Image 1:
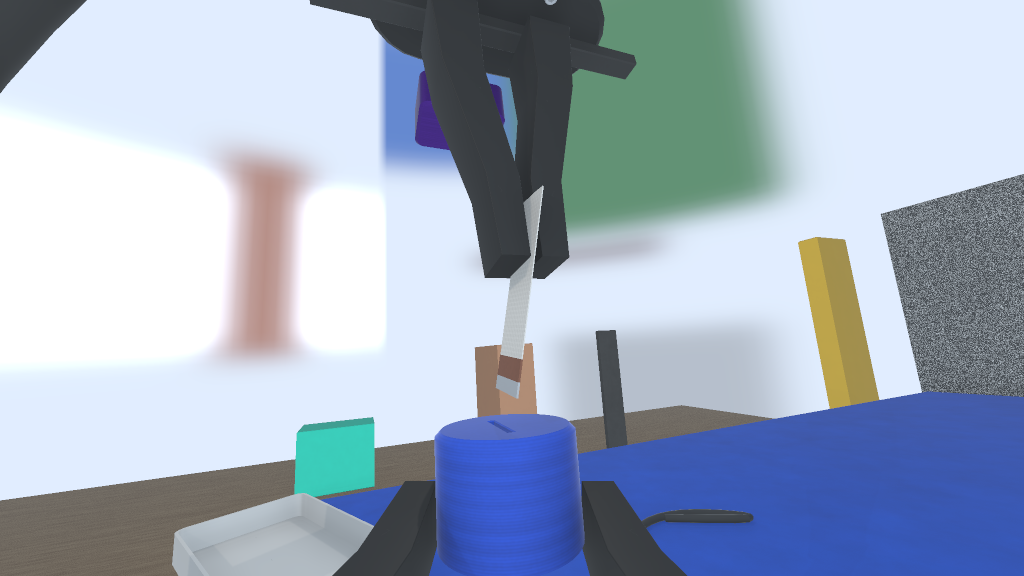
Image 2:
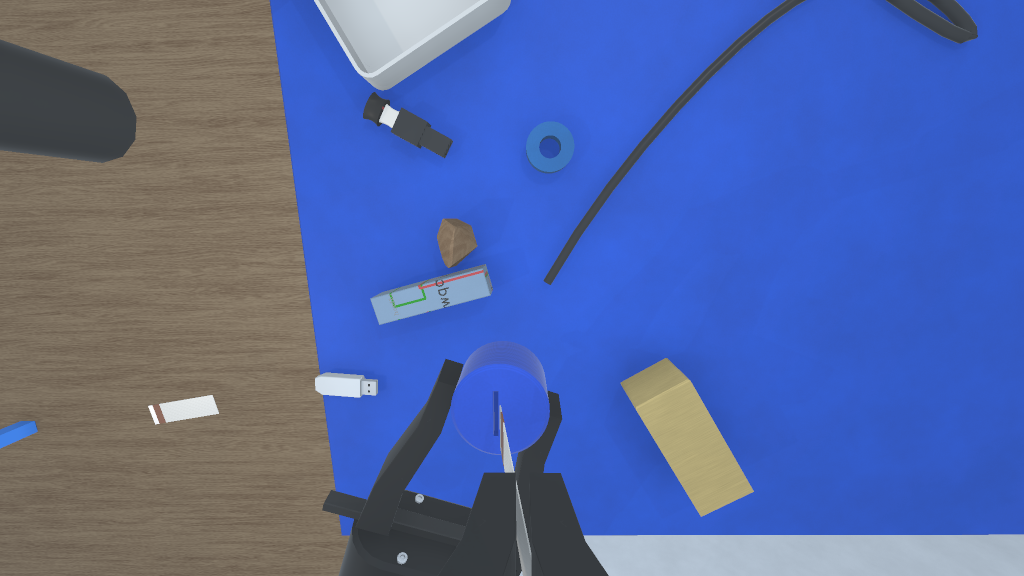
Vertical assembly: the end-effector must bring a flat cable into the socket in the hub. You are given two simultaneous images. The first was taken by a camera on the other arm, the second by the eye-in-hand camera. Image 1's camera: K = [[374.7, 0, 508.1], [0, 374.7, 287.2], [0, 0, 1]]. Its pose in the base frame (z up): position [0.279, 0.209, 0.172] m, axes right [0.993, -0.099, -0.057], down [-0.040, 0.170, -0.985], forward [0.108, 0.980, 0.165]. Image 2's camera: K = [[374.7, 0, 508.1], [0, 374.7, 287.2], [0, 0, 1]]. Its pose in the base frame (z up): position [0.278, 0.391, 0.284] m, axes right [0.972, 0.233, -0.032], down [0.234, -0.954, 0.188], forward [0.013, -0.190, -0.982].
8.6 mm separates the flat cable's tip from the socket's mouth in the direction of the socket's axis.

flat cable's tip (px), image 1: (506, 392)
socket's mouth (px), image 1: (500, 425)
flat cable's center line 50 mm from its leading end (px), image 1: (527, 222)
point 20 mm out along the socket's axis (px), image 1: (496, 352)
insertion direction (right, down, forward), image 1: [0.06, 0.98, -0.17]
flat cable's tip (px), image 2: (500, 426)
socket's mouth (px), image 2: (495, 414)
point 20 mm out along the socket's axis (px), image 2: (491, 445)
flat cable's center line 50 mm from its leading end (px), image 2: (525, 557)
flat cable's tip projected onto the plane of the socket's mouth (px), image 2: (501, 414)
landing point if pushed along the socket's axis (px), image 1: (507, 424)
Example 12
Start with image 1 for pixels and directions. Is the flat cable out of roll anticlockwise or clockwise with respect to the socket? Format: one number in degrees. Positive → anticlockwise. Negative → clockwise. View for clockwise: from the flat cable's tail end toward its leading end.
+1
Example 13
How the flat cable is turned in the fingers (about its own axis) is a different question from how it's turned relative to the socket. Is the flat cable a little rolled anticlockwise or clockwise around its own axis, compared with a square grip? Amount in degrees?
0°
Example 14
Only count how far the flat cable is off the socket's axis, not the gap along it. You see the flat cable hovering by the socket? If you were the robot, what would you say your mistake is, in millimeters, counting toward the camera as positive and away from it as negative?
-1 mm
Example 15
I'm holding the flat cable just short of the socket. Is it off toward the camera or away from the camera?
It's off away from the camera.
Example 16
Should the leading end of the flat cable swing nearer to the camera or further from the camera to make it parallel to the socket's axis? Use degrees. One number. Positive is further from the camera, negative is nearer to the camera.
-1
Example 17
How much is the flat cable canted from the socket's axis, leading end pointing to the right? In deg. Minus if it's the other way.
-11
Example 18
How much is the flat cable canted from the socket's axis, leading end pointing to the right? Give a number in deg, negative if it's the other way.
-11
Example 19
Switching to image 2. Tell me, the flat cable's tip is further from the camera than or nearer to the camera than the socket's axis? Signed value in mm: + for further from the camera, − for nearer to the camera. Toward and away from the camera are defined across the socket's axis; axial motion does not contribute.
0
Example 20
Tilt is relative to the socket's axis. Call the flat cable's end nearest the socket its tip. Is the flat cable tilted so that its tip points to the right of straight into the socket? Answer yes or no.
no
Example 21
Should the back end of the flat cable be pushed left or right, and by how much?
Left, 10°
